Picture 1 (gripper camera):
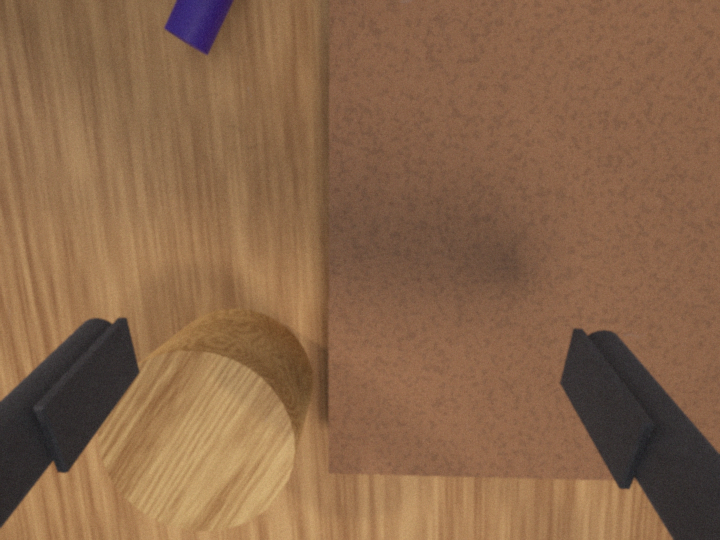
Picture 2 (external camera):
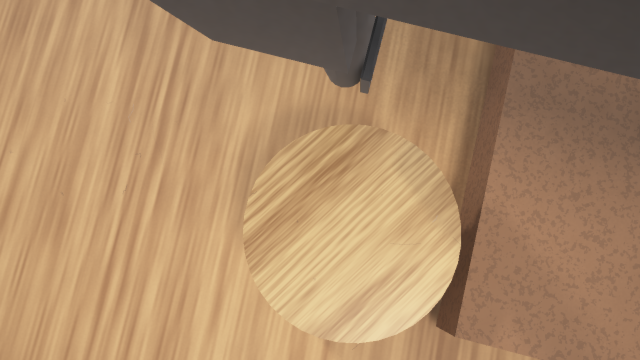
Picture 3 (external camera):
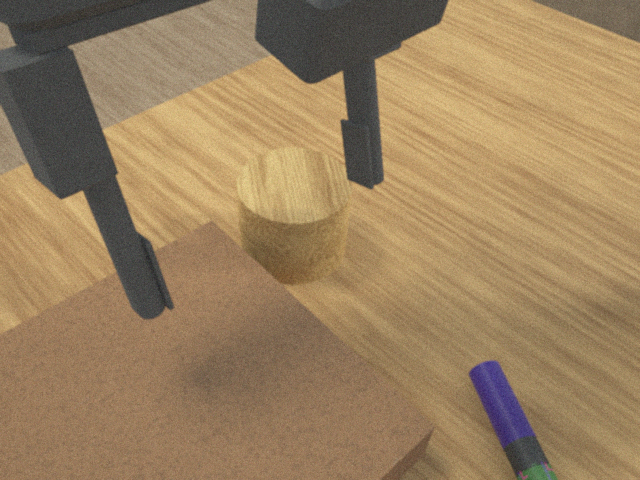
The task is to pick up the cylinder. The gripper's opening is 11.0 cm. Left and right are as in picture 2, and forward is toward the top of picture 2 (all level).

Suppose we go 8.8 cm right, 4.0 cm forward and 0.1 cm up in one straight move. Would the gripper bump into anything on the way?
No.
